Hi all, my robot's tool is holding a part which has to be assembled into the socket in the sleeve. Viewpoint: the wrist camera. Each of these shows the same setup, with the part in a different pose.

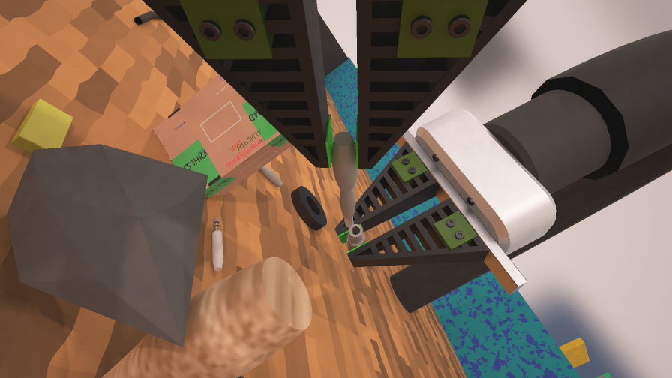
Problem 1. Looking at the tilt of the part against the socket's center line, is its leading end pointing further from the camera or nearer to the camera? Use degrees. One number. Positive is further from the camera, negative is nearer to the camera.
0

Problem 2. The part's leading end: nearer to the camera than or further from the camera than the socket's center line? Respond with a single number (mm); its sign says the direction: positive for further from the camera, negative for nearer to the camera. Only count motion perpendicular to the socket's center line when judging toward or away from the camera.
-1

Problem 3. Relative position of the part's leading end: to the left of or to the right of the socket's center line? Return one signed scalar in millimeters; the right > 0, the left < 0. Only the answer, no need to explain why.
-3

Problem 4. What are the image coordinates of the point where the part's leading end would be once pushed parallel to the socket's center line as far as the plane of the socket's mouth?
(349, 232)

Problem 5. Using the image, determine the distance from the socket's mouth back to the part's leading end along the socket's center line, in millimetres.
11

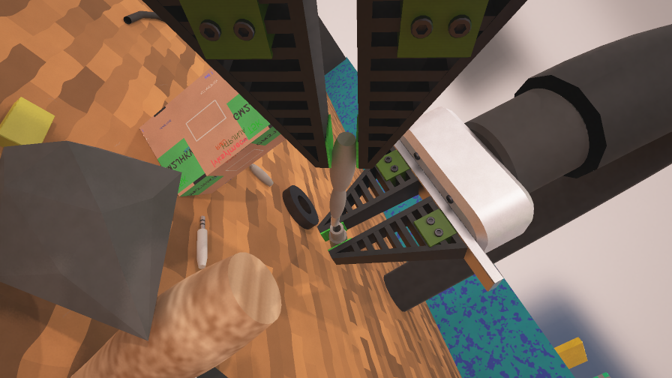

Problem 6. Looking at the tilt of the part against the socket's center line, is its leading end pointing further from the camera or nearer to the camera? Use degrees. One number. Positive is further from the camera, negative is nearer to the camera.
1

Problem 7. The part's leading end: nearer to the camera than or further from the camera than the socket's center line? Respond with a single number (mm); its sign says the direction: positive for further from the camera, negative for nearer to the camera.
-2

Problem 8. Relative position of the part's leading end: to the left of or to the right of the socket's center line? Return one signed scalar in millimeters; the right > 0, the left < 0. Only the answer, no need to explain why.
-1

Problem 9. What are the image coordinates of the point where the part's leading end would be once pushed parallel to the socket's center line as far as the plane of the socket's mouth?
(336, 232)

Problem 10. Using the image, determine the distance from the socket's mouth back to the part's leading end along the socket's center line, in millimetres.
12
